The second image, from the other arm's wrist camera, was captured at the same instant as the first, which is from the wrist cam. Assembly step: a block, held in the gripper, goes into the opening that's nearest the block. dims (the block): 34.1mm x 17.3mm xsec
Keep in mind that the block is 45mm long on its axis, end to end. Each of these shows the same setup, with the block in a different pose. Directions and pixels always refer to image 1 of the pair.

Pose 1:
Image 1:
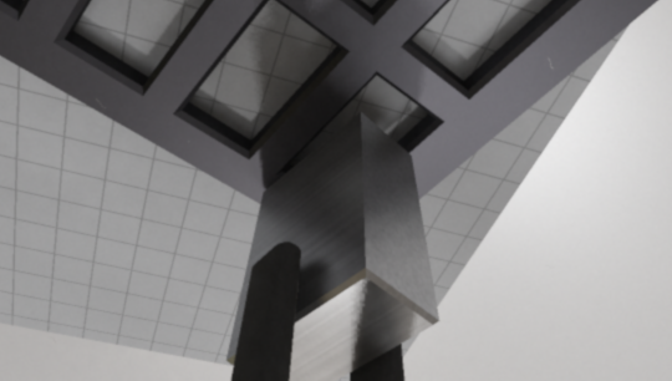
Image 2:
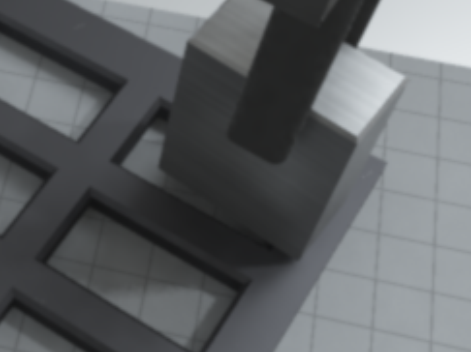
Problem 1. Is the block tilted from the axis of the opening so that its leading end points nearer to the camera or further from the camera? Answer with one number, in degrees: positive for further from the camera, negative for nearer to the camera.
1

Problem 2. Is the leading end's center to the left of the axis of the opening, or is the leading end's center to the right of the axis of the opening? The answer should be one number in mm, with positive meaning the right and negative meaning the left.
-5.5

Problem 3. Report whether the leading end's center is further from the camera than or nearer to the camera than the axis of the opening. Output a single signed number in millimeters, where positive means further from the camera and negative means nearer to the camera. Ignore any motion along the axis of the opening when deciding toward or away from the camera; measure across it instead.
6.3
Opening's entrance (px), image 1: (357, 149)
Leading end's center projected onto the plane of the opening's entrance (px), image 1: (335, 170)
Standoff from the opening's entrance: 0.6 mm

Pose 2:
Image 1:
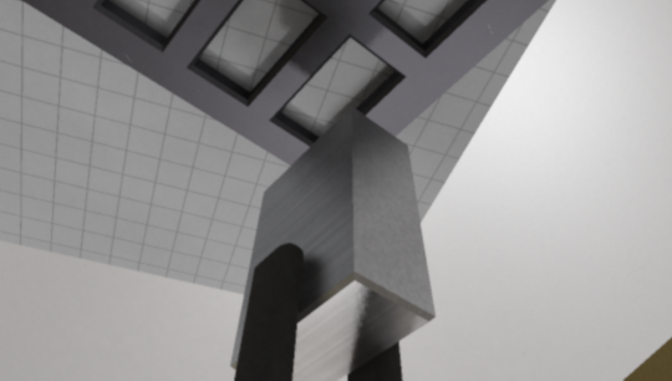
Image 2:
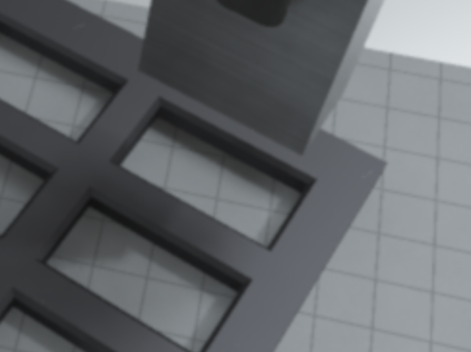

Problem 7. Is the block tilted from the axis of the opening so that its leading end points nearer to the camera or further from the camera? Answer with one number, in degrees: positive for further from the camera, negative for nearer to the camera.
0

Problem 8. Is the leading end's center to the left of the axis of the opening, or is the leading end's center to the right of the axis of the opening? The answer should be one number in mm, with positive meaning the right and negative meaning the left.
0.0

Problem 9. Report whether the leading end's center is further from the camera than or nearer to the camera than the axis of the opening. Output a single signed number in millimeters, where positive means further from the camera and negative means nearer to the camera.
0.0
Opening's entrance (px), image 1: (335, 99)
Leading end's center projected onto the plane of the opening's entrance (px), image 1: (335, 99)
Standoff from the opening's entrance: 29.9 mm
